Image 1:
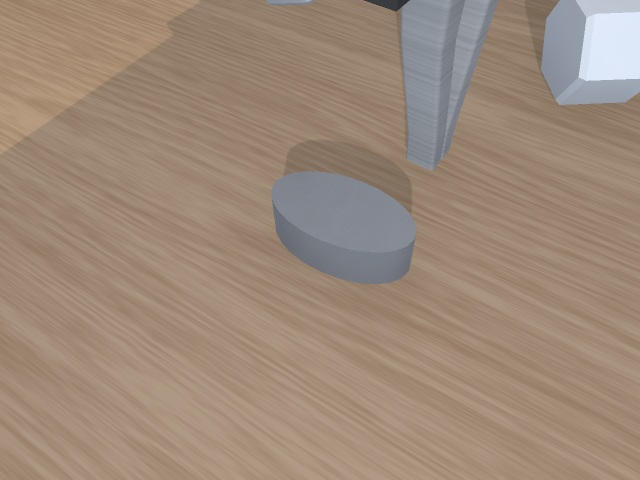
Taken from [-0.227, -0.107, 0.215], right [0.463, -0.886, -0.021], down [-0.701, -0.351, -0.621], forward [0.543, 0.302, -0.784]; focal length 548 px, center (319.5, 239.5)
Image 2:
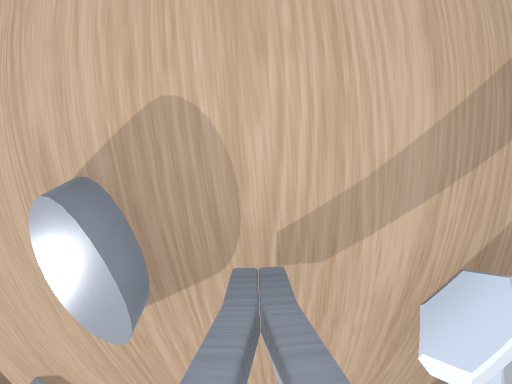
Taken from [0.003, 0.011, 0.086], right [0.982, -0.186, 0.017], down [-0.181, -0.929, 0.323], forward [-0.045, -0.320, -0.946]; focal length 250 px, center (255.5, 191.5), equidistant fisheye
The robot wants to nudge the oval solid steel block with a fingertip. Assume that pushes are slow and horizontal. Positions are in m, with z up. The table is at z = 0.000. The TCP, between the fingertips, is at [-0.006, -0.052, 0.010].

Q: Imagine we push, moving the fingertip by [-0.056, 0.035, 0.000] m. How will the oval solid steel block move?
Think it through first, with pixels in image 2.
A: The push goes from [258, 284] to [100, 225].
In image 2, it goes mostly left.
The center of mass is at [91, 266]. Projected to the push's height, it's at [94, 263].
The push's line passes above the center of mass.
Pushing left, above the center of mass, turns it counterclockwise.
Answer: It slides, and turns counterclockwise by about 30° (seen from above).

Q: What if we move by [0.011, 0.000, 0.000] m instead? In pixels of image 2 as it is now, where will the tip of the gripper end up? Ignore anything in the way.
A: [288, 279]

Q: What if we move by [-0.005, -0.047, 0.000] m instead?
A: [266, 352]

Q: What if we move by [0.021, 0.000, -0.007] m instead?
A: [308, 264]

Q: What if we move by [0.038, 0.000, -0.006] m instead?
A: [347, 256]
